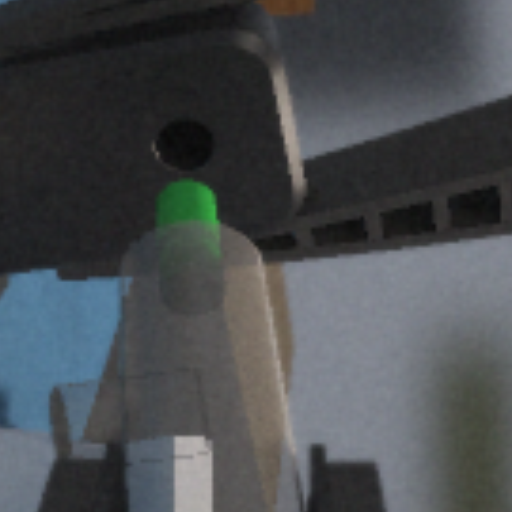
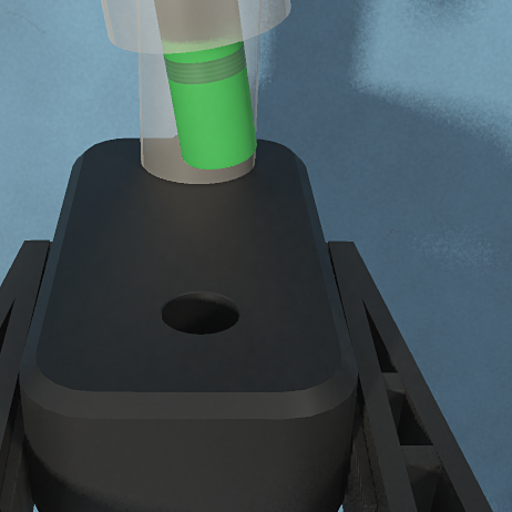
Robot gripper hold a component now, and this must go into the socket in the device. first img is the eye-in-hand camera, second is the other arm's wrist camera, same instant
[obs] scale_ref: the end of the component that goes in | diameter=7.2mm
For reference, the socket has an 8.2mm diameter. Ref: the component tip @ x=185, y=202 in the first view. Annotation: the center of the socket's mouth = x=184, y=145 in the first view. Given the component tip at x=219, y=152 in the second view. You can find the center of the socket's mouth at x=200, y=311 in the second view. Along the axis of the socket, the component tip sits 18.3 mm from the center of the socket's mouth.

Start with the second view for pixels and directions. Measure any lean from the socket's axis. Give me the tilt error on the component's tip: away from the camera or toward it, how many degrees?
Away from the camera, 2°
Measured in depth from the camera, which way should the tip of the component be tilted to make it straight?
Toward the camera
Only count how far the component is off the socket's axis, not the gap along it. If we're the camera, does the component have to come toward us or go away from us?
away from us
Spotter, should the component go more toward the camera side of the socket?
No
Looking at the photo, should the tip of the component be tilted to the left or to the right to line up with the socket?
To the left.
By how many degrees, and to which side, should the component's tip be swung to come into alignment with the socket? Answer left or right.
9 degrees, left
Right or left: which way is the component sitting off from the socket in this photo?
right
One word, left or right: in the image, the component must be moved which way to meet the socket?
left
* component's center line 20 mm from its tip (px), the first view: x=195, y=320
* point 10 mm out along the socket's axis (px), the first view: x=183, y=181
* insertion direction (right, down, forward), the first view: [-0.05, -0.33, 0.94]
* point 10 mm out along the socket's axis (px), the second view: x=201, y=227
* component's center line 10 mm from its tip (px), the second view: x=203, y=51
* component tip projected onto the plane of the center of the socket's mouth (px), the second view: x=216, y=316
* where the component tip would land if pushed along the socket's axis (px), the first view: x=188, y=134
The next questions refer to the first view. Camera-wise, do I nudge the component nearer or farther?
farther
